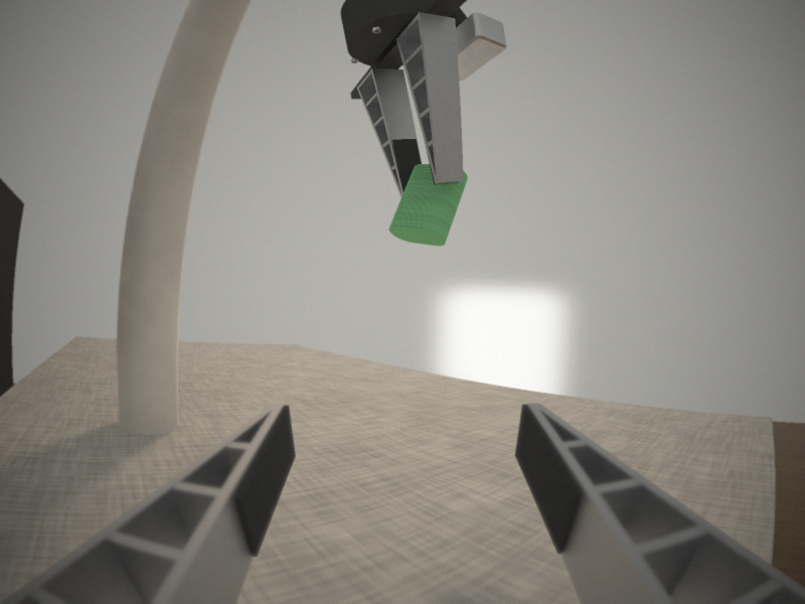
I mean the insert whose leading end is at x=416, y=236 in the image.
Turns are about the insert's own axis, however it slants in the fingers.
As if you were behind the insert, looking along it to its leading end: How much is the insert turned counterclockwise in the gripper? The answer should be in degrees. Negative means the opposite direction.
+31
